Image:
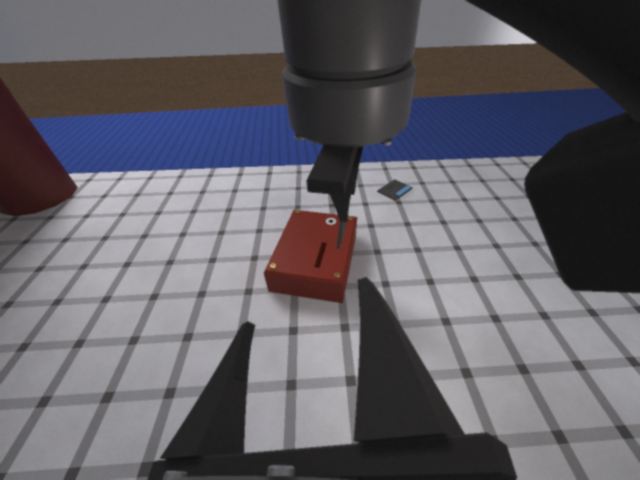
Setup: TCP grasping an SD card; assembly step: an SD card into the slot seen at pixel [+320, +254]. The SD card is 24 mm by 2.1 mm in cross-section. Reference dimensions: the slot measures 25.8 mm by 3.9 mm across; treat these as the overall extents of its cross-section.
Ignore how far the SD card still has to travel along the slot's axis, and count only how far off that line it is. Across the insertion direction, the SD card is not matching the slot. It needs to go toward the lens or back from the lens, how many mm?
Back from the lens, 3.8 mm.

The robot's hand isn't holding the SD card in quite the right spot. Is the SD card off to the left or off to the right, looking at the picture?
It's off to the right.

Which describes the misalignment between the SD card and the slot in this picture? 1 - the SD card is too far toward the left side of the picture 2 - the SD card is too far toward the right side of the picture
2

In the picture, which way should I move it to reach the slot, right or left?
left

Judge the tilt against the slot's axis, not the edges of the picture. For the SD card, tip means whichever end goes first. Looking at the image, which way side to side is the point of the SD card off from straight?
Left

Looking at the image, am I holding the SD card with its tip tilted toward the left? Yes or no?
Yes

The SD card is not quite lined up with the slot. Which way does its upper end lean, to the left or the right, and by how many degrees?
To the right, 5°
